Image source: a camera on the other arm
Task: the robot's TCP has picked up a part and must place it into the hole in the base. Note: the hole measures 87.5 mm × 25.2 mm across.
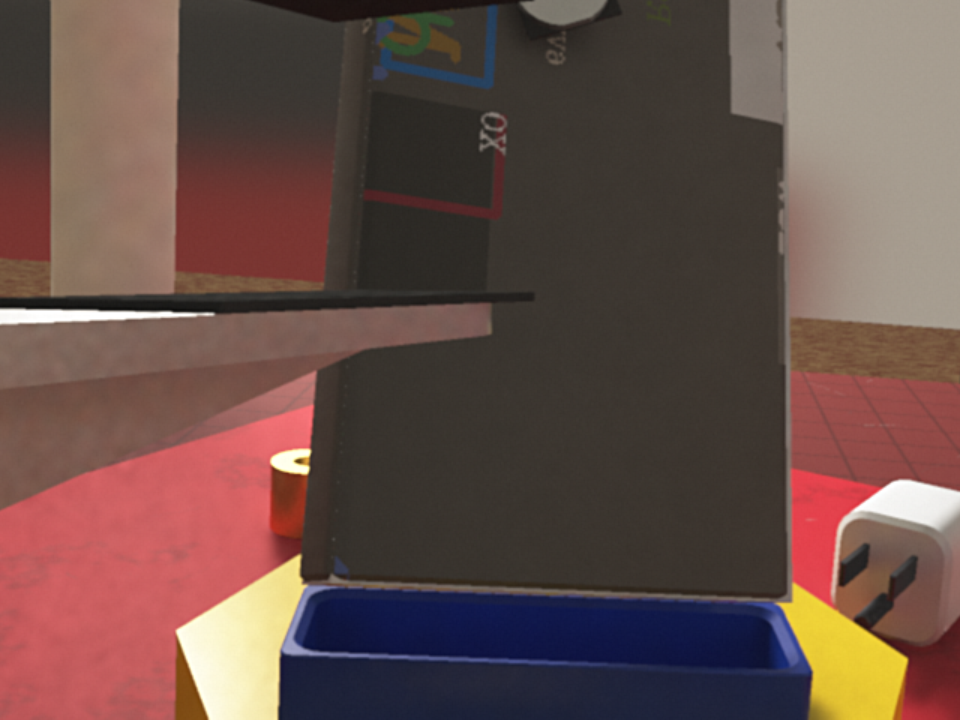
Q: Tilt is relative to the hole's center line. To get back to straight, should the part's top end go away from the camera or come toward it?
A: Toward
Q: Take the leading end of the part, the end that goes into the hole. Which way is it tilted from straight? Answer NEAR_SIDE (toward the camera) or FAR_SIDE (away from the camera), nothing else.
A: NEAR_SIDE
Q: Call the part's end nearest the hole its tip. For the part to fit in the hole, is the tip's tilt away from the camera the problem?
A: No
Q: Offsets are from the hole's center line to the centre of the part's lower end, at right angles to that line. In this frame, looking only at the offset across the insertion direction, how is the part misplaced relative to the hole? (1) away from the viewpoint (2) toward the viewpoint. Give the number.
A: 2
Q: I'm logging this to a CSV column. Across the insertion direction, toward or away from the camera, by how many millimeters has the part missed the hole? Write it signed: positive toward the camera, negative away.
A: 13.9
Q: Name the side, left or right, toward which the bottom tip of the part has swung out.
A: right
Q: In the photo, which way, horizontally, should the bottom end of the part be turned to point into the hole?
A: Left
